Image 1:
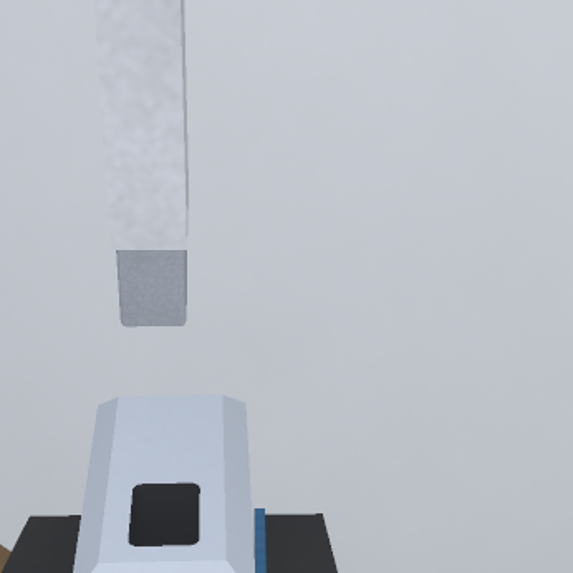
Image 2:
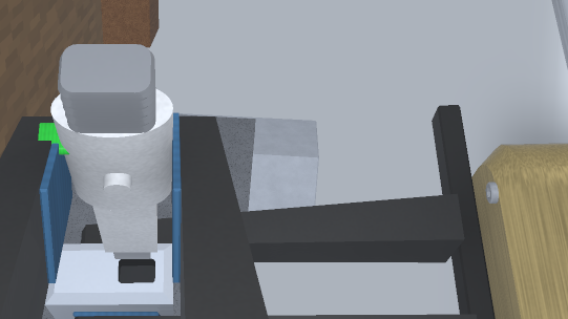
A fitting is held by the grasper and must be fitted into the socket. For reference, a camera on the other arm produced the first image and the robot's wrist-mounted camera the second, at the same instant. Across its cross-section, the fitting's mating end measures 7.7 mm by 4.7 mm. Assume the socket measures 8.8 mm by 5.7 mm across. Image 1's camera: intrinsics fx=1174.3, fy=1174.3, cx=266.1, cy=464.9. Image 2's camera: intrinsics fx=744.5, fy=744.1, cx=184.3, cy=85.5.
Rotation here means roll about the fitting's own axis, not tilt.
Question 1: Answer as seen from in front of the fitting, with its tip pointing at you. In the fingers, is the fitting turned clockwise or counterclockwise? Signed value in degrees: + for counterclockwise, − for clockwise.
0
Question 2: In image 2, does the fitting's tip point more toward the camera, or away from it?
away
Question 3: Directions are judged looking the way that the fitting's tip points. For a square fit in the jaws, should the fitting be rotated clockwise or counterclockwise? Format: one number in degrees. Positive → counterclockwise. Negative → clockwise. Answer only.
0
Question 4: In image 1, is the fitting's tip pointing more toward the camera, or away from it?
away
